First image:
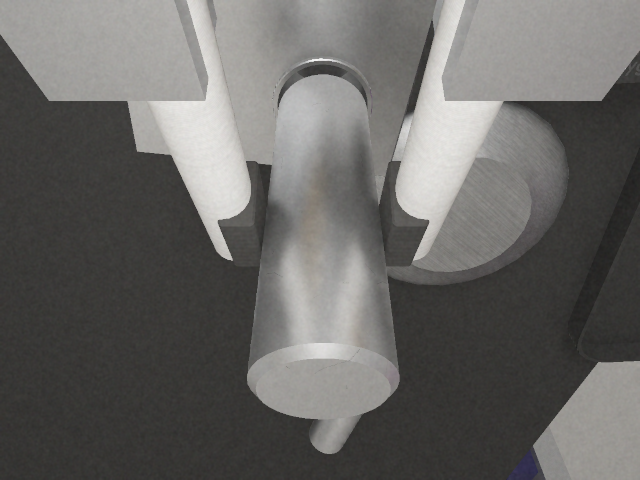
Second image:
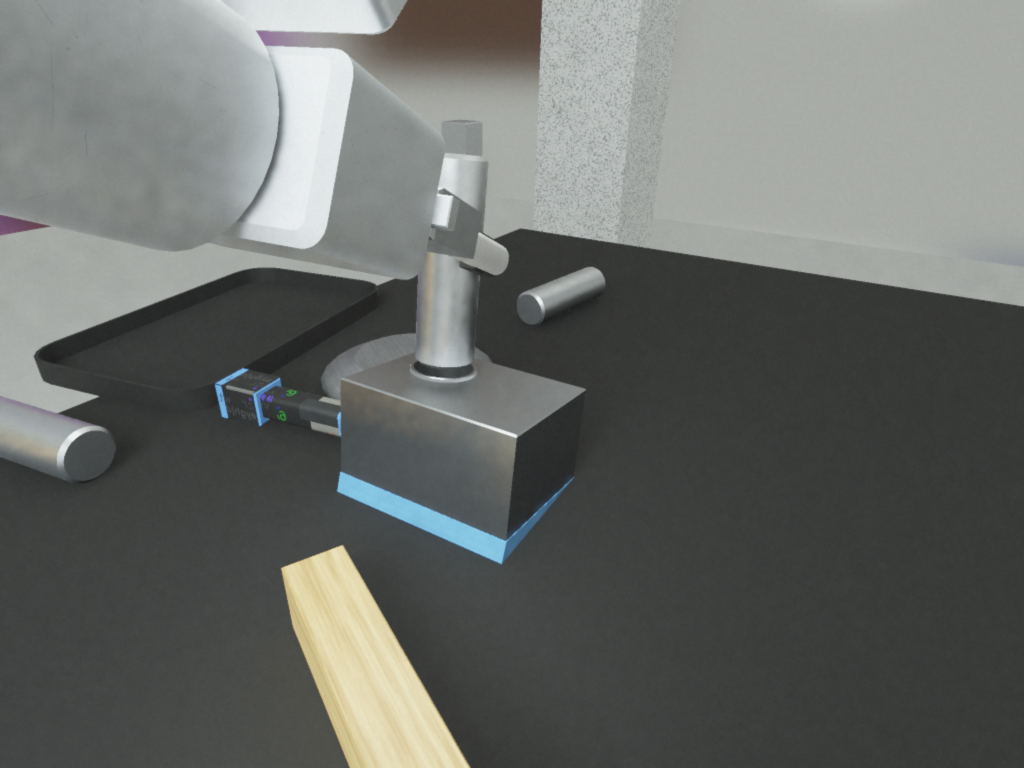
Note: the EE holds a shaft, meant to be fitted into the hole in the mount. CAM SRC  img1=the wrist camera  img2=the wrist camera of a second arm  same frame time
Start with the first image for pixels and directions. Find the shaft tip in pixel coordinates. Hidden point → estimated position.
(322, 113)
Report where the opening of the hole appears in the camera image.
(322, 107)
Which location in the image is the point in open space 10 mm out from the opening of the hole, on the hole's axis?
(322, 123)
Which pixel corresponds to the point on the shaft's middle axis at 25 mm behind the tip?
(322, 155)
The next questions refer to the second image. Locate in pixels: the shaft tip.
(444, 360)
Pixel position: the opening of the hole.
(443, 366)
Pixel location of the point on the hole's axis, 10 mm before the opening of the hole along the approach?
(444, 349)
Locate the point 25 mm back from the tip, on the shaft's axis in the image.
(446, 315)
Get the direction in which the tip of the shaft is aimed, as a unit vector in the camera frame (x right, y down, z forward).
[-0.09, 0.93, 0.35]
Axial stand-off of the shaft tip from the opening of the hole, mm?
3.5 mm
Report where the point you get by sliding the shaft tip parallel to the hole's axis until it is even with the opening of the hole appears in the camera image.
(444, 366)
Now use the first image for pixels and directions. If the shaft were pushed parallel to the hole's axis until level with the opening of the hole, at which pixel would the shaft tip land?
(322, 107)
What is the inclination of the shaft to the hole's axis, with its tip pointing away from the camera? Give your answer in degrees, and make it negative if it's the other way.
0
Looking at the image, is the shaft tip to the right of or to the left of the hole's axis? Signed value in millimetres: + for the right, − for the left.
0.0
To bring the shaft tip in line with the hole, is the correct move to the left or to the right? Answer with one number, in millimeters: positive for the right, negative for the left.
0.0
